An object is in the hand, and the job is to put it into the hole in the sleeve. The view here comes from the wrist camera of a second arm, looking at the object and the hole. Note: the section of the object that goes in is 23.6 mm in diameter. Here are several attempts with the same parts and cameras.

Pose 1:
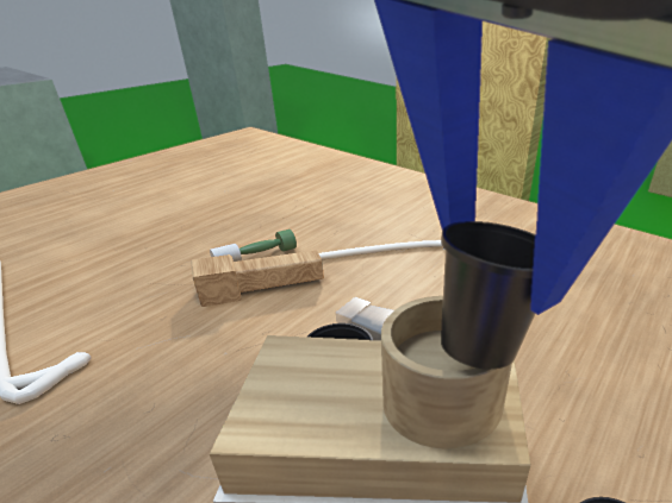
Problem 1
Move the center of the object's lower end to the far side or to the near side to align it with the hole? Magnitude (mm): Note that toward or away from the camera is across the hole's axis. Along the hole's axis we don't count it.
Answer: Far side, 8.5 mm
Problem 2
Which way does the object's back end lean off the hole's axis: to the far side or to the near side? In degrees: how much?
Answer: Far side, 7.1 degrees
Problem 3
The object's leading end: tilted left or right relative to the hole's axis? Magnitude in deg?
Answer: Left, 5.8 degrees
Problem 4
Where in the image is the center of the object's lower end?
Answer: (478, 346)

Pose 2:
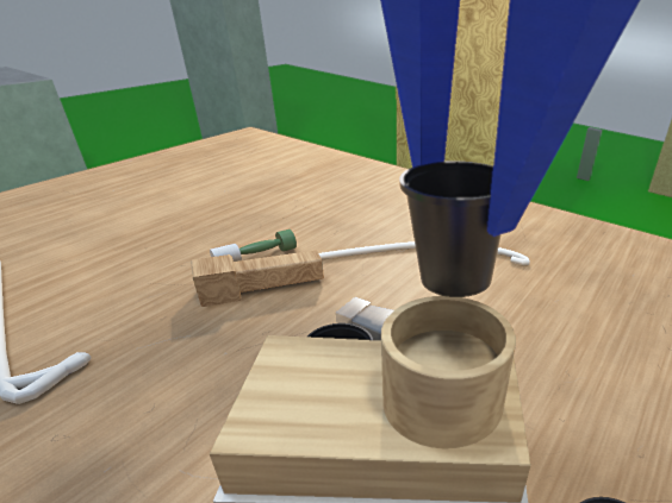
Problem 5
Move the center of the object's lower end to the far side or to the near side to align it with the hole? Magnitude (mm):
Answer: Near side, 15.3 mm
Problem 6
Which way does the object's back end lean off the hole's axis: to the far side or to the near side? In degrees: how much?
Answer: Far side, 1.5 degrees
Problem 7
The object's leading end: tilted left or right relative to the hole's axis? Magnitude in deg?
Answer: Right, 3.3 degrees
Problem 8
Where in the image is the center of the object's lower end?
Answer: (456, 278)

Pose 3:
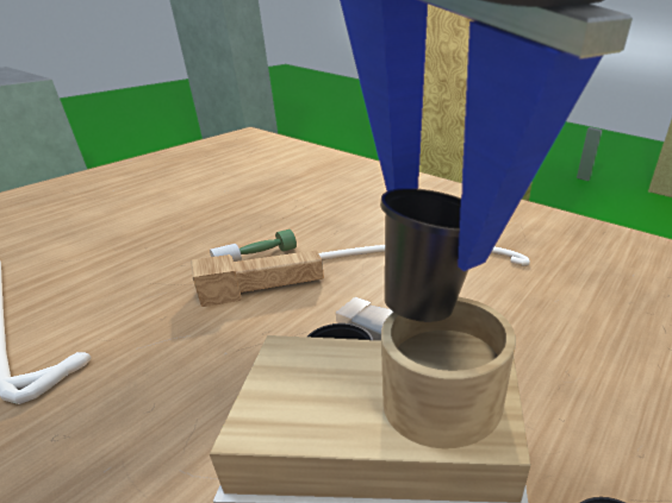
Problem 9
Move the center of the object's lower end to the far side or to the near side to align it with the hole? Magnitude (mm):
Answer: Near side, 12.5 mm
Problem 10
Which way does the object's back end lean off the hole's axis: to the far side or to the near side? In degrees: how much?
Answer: Far side, 5.3 degrees
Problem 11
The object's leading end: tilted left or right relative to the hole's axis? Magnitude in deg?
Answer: Left, 7.9 degrees
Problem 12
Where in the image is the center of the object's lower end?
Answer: (418, 303)

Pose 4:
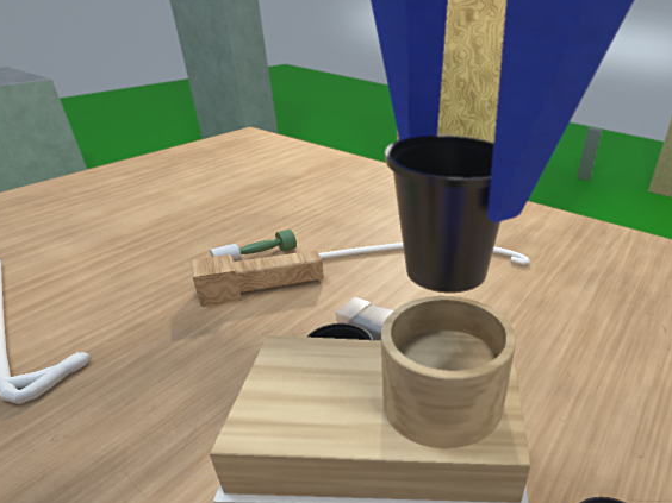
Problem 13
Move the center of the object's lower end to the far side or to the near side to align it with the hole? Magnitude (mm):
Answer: Far side, 0.4 mm
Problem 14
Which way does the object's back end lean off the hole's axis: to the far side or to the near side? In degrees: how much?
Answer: Near side, 0.1 degrees
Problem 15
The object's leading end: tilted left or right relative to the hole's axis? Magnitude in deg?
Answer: Right, 0.3 degrees
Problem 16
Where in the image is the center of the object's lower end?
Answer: (446, 271)

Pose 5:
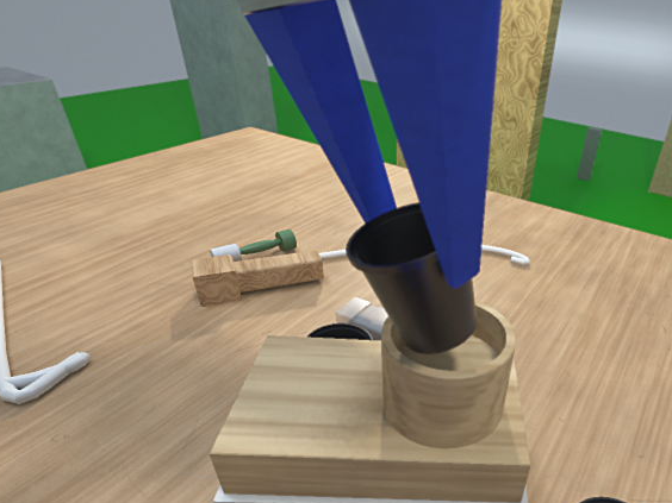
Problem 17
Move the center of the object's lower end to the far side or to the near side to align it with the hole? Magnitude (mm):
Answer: Far side, 5.2 mm
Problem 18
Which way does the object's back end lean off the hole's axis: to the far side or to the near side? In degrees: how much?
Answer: Near side, 2.4 degrees
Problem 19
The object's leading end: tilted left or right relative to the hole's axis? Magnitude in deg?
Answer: Right, 17.3 degrees
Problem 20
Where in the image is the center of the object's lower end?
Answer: (439, 327)

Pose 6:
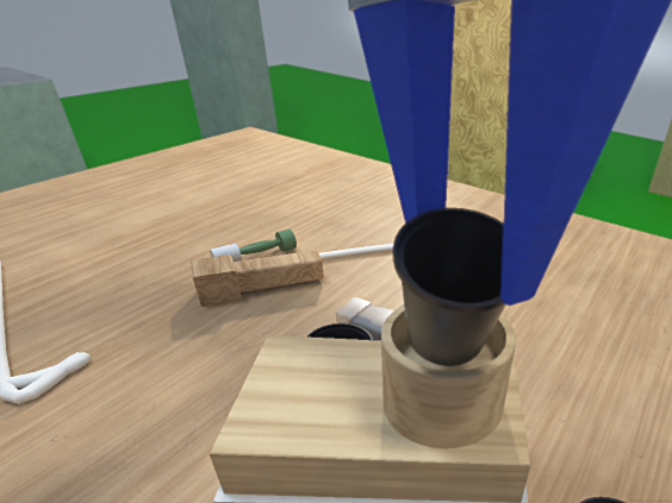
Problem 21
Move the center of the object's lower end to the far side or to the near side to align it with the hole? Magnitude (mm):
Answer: Far side, 8.3 mm
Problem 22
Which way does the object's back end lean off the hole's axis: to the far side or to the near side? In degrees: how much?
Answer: Near side, 15.9 degrees
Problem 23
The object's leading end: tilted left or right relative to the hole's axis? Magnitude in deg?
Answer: Left, 4.2 degrees
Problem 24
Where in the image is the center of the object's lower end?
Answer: (446, 333)

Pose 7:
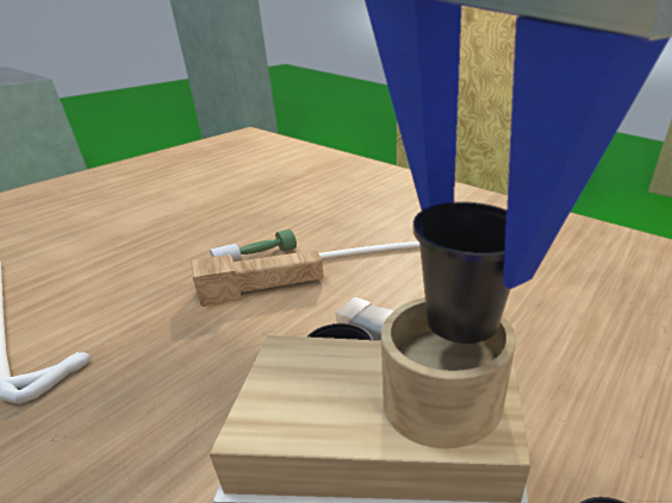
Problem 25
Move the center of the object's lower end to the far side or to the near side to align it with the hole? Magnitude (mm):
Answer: Near side, 3.9 mm
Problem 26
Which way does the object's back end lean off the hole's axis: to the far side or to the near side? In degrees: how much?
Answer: Near side, 0.3 degrees
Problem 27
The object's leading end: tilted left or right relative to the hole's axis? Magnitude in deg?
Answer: Left, 0.3 degrees
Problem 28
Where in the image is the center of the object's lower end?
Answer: (463, 321)

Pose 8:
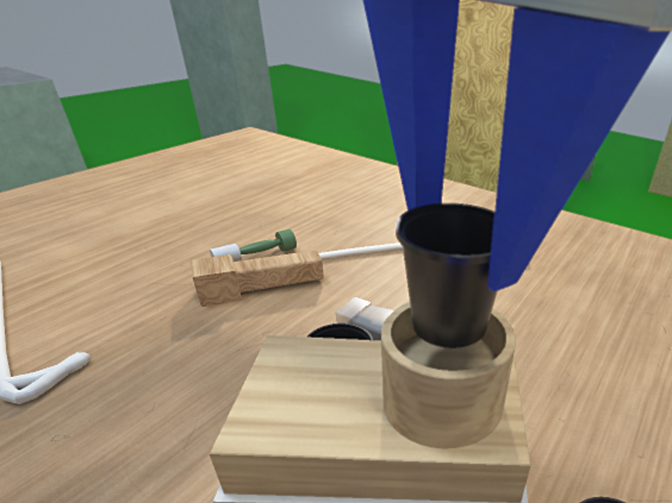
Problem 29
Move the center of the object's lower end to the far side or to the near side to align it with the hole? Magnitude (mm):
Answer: 0.0 mm
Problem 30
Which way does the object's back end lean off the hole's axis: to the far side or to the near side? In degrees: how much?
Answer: 0.0 degrees
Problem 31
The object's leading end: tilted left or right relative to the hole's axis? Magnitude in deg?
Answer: 0.0 degrees
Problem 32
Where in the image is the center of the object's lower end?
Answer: (449, 324)
